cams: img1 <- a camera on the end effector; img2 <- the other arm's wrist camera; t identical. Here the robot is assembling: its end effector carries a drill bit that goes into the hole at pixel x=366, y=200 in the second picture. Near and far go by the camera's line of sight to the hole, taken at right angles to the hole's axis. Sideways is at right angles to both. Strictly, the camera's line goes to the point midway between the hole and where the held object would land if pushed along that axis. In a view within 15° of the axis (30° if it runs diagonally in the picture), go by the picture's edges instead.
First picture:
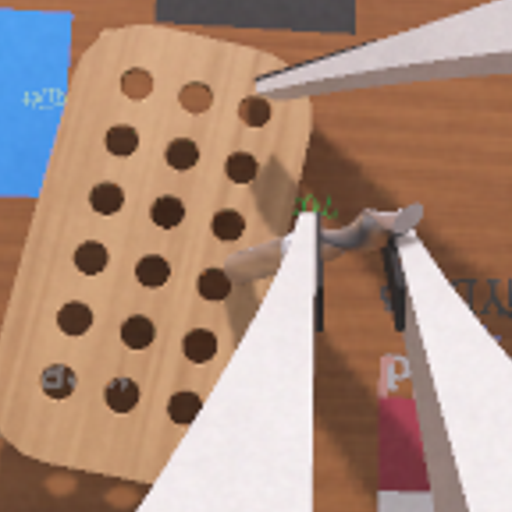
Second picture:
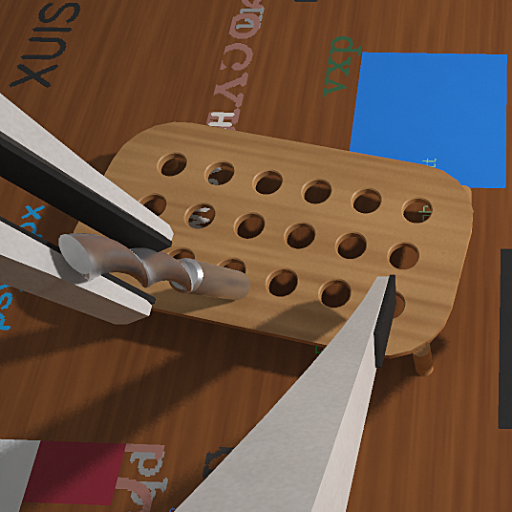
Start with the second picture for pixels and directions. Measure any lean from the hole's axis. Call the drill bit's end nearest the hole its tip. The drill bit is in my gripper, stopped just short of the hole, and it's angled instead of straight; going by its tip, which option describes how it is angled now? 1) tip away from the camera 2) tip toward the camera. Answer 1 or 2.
1
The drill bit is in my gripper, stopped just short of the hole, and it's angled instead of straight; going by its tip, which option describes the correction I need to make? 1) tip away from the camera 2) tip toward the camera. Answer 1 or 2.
2
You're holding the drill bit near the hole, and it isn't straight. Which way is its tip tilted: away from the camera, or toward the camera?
away
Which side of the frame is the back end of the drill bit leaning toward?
Left
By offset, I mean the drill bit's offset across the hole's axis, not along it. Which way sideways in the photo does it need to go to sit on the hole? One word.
right
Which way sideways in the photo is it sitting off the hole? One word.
left
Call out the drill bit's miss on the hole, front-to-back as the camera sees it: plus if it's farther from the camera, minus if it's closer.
-11.1 mm
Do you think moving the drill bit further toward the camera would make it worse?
Yes
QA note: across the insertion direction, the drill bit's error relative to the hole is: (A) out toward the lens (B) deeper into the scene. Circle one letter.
A
